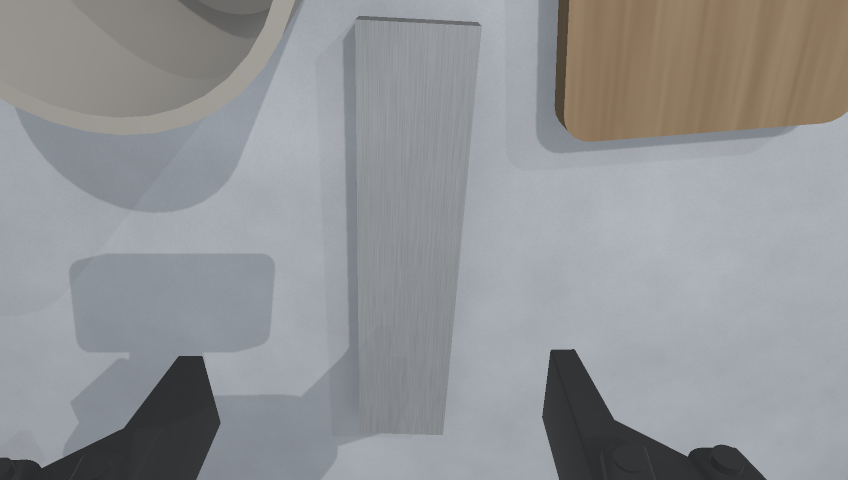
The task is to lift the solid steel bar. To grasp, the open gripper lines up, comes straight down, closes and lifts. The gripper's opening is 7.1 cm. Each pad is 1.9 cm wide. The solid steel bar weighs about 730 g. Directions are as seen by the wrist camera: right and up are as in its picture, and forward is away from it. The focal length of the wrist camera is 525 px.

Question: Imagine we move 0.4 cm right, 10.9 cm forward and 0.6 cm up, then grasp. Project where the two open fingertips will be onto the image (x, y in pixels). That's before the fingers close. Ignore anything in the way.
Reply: [325, 302] and [494, 299]

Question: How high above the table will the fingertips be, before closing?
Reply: 0.8 cm

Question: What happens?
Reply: It's held firmly, and lifts cleanly.
